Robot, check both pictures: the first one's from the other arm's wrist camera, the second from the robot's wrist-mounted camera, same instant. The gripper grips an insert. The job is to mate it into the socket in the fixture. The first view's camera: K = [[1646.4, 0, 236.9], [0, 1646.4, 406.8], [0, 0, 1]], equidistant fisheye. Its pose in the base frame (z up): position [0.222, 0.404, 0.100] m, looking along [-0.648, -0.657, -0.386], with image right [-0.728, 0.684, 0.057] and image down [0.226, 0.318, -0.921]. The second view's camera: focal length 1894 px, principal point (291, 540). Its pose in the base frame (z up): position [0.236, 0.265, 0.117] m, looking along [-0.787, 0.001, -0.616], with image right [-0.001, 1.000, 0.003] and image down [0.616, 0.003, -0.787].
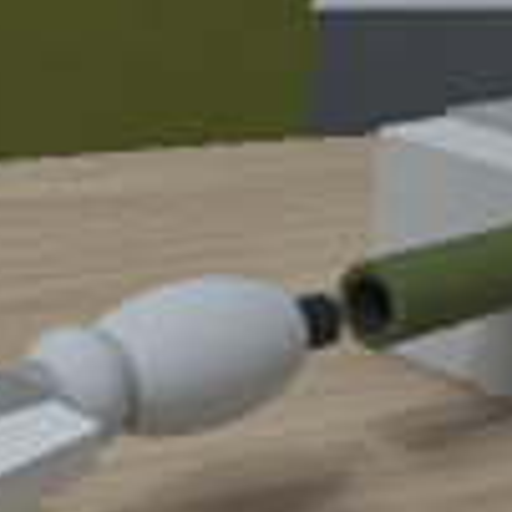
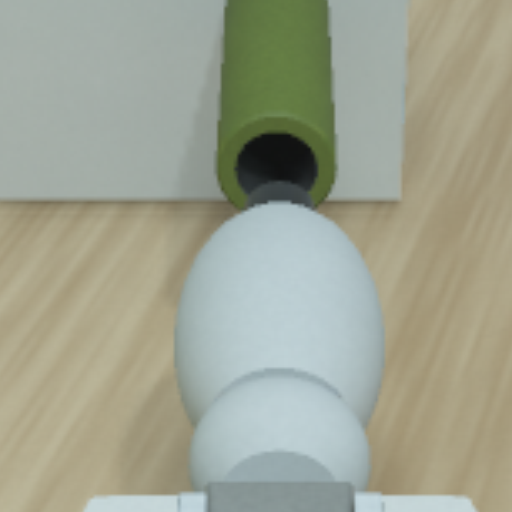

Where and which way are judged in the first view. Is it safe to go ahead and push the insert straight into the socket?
Yes. It's lined up and straight, so slide it straight in.
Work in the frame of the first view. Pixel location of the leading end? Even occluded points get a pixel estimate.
(324, 319)
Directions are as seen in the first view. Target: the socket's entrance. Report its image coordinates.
(368, 305)
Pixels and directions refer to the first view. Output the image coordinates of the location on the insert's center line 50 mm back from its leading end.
(24, 404)
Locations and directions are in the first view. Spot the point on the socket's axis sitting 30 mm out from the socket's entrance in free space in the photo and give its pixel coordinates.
(209, 349)
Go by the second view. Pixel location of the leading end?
(279, 212)
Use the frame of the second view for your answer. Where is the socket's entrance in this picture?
(276, 169)
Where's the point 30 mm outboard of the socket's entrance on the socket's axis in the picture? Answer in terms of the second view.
(275, 322)
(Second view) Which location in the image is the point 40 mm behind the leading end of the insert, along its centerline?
(279, 445)
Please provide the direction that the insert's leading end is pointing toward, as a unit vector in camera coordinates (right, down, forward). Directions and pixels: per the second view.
[0.00, -0.62, 0.79]
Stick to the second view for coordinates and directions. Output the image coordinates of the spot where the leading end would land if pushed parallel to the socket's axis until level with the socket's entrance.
(279, 169)
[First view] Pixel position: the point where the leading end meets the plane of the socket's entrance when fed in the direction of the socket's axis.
(370, 306)
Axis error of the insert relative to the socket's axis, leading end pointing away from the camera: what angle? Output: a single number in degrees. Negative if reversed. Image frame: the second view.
0
